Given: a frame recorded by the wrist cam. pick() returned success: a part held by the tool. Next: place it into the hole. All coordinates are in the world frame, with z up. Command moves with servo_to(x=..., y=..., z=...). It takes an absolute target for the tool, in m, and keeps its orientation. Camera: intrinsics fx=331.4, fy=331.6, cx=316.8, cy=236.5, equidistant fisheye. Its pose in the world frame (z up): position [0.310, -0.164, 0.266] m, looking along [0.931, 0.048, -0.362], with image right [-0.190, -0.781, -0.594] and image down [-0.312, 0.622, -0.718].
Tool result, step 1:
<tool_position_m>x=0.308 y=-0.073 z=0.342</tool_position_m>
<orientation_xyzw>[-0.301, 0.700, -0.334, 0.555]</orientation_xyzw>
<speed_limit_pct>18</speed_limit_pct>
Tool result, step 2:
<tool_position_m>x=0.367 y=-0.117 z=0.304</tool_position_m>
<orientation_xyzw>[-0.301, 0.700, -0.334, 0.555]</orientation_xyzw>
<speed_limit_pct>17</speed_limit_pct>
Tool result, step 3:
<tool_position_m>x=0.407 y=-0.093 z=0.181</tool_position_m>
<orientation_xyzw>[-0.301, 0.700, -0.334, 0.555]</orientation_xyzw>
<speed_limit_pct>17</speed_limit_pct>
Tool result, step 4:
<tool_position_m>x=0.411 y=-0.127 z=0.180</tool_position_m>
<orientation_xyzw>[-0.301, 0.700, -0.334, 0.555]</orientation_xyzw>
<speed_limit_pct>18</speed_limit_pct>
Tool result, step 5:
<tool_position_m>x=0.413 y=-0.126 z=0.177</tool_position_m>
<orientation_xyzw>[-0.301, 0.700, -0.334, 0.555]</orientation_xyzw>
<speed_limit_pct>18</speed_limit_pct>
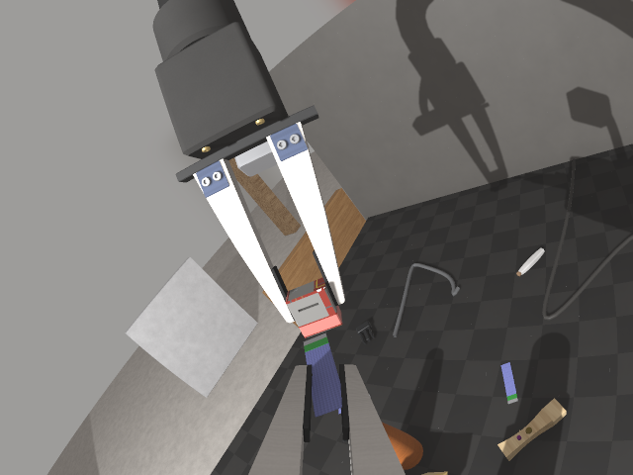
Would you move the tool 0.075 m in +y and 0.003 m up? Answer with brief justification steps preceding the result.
Now at x=0.413 y=-0.126 z=0.177
Move by x=0.000 y=0.075 z=0.003
x: 0.413 + 0.000 = 0.413
y: -0.126 + 0.075 = -0.051
z: 0.177 + 0.003 = 0.180
=> servo_to(x=0.413, y=-0.051, z=0.180)
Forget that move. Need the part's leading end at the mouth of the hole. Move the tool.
servo_to(x=0.444, y=-0.128, z=0.175)
